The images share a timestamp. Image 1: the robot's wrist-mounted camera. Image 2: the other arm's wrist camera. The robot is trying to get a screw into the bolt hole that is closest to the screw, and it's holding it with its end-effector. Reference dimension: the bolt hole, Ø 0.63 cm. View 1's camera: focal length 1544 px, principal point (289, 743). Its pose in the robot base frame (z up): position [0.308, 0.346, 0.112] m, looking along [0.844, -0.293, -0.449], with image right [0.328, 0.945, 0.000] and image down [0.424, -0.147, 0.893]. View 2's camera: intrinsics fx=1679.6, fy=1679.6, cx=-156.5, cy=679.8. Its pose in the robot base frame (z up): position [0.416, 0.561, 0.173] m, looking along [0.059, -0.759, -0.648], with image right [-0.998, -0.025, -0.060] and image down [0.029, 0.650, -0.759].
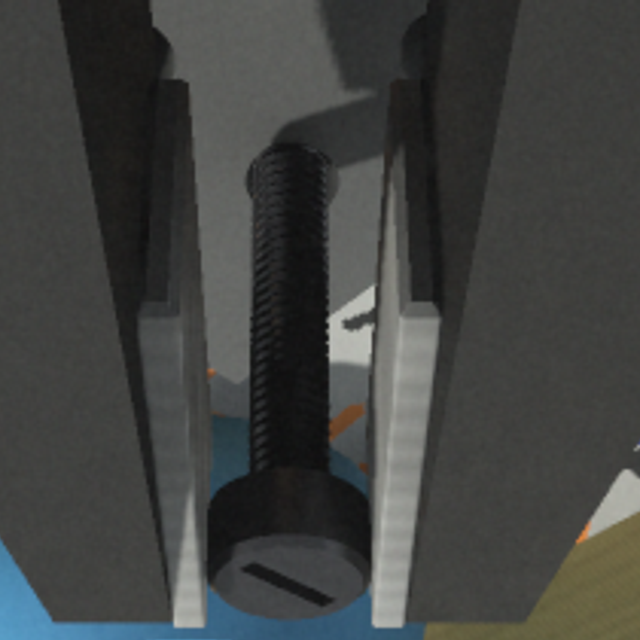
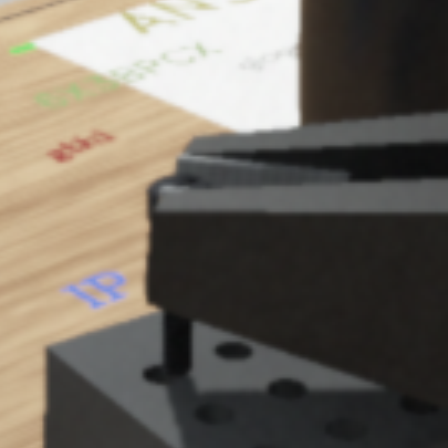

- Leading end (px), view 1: (290, 167)
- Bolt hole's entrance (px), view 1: (292, 182)
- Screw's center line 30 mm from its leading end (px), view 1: (289, 571)
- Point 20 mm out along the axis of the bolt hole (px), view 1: (292, 422)
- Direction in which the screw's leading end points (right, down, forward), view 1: [0.00, -0.92, 0.39]
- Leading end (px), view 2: (177, 369)
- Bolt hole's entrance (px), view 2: (161, 374)
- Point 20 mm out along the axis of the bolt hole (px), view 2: (169, 260)
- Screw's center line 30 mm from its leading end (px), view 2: (178, 191)
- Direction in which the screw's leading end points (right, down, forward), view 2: [0.12, 0.77, 0.63]
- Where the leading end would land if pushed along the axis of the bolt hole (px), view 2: (176, 376)
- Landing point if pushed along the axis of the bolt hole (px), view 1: (290, 154)

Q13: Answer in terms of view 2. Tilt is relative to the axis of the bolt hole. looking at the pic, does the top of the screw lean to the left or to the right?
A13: left

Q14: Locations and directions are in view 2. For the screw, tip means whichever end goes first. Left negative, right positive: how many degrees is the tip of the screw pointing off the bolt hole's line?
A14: 3°

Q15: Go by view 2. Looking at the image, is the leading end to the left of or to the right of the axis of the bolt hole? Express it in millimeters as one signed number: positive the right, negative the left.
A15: 2.4

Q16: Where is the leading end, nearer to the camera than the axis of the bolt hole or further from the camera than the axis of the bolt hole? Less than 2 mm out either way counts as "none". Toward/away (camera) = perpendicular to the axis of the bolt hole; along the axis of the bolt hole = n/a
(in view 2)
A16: none
